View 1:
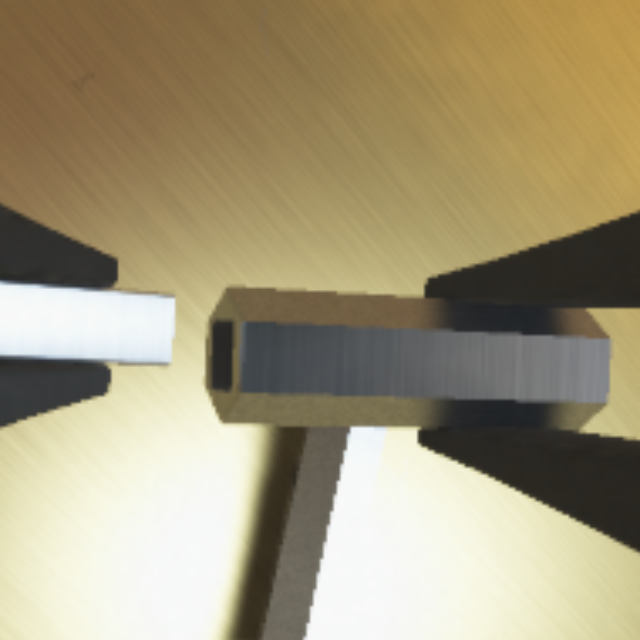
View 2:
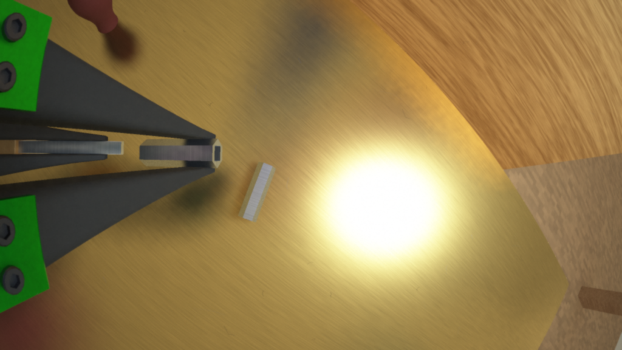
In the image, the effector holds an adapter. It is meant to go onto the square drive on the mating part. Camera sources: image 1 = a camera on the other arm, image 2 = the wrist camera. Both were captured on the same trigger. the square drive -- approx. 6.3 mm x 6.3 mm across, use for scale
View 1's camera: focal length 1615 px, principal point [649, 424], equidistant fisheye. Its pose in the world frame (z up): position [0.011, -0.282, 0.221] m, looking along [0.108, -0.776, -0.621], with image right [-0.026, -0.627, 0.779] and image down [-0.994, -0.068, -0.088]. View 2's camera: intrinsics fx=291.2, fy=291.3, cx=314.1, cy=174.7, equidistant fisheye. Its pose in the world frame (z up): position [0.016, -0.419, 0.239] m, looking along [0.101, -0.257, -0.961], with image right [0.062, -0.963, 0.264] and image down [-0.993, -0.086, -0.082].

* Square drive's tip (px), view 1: [147, 328]
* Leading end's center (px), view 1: [221, 355]
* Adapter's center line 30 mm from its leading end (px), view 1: [502, 365]
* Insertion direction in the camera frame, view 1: [-0.46, 0.00, -0.89]
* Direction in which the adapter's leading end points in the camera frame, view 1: [-0.84, -0.02, -0.54]
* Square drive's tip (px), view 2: [122, 147]
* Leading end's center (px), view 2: [145, 152]
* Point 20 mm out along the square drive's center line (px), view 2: [161, 148]
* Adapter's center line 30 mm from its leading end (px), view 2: [198, 153]
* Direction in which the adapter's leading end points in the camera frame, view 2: [-1.00, -0.04, 0.06]
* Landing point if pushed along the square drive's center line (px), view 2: [122, 152]
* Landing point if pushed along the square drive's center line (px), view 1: [132, 350]
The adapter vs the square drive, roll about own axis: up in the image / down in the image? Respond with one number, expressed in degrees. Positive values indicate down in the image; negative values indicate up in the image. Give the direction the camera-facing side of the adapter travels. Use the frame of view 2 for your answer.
-1
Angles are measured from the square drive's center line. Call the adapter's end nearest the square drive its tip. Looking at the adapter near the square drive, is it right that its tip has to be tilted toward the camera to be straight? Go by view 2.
Yes
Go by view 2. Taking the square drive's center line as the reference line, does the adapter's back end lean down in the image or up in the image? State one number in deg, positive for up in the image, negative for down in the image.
+1
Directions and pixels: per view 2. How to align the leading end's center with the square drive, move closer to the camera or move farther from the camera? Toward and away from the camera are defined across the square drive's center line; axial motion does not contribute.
Closer
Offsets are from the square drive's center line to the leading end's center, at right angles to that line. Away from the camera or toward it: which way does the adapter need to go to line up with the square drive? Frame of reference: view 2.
toward
